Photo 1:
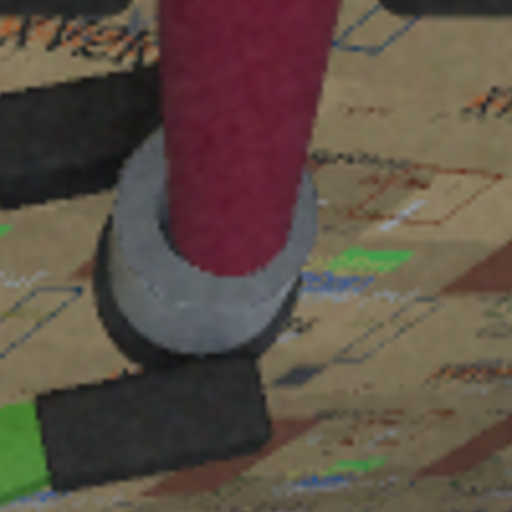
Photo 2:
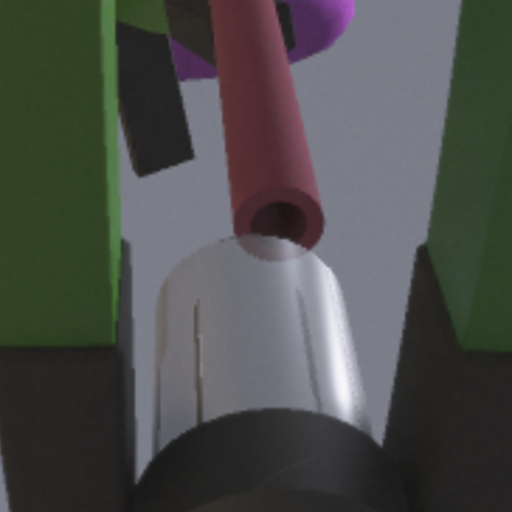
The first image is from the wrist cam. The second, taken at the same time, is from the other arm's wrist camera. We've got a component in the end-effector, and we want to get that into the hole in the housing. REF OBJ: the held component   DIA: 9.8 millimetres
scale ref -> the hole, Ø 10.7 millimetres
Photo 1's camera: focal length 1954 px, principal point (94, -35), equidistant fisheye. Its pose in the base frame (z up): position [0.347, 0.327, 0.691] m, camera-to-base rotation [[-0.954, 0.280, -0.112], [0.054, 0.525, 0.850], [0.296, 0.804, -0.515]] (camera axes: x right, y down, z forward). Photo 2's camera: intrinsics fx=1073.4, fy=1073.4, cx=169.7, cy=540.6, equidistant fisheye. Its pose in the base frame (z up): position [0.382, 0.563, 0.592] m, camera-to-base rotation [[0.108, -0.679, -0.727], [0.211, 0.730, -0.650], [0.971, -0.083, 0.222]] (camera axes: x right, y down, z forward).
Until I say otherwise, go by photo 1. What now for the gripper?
Tilt the component's tail end 3° right, pivoting on its tip. Move the component 4 mm toward the top of the picture. Then slide it straight in.
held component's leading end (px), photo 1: (230, 216)
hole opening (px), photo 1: (216, 210)
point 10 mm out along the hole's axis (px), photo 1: (225, 183)
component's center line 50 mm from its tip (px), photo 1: (246, 21)
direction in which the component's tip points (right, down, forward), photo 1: [0.05, 0.34, 0.94]
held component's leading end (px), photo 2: (278, 225)
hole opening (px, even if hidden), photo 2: (249, 313)
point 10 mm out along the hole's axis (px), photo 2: (244, 259)
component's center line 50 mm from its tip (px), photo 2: (248, 39)
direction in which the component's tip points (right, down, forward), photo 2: [0.01, 0.77, -0.64]
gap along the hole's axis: 16 mm
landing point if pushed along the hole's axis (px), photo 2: (292, 307)
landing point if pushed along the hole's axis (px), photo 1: (216, 255)
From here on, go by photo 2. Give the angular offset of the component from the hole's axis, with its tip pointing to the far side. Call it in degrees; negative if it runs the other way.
3
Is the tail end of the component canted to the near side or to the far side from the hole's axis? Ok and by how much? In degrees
near side, 3°
